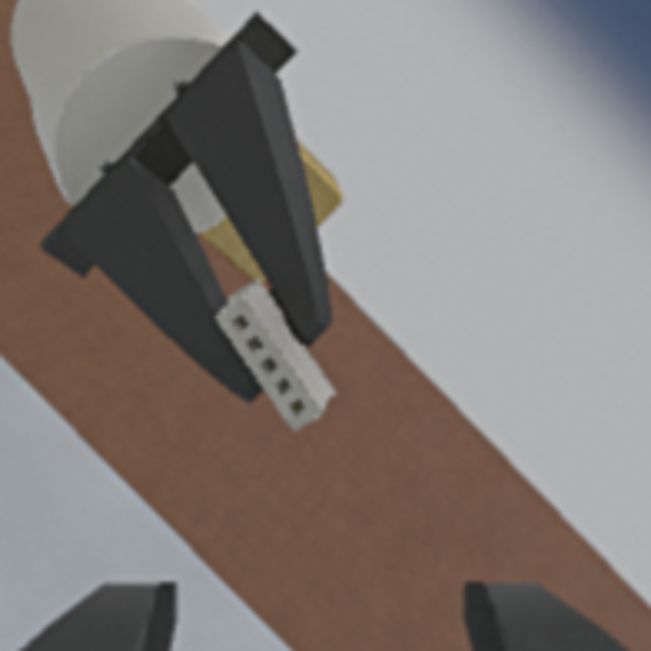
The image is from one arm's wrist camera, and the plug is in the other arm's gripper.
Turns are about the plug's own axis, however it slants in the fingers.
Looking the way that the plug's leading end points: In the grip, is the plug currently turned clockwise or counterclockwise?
Counterclockwise

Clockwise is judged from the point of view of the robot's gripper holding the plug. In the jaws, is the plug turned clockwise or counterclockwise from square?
Counterclockwise

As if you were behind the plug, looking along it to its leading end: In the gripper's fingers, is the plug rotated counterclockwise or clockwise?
Counterclockwise

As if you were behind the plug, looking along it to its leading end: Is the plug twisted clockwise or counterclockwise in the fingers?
Counterclockwise

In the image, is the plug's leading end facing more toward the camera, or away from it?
Toward
